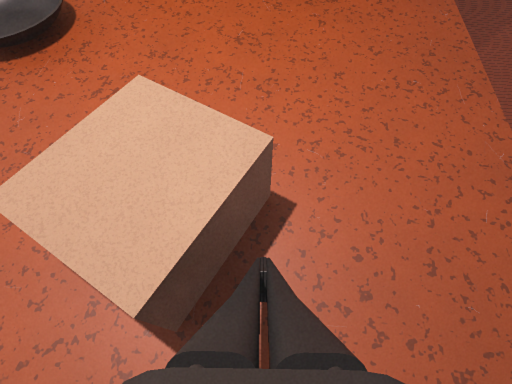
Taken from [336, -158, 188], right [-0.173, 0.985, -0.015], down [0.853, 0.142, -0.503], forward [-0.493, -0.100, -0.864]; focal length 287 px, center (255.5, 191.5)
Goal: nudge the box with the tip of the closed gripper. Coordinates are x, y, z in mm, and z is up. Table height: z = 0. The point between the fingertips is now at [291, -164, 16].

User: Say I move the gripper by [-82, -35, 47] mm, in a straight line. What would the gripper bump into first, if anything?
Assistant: The box

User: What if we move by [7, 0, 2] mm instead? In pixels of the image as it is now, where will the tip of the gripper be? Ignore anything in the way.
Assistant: [261, 281]
